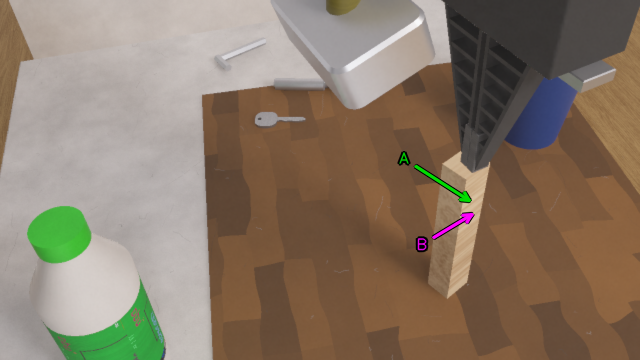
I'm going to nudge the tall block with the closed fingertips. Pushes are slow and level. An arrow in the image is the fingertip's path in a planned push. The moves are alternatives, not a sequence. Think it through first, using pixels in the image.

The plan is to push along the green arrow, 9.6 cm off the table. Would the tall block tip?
Center of mass: (455, 228)
Path: (415, 166) to (469, 200)
The push is 9.6 cm up, and the edge of the base is 1.0 cm past the center of mass.
Tipping takes table friction over about 0.1, and most tables have more.
Answer: Yes.

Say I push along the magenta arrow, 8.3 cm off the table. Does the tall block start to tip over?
Center of mass: (455, 228)
Path: (433, 237) to (471, 214)
The push is 8.3 cm up, and the edge of the base is 1.2 cm past the center of mass.
Tipping takes table friction over about 0.1, and most tables have more.
Answer: Yes
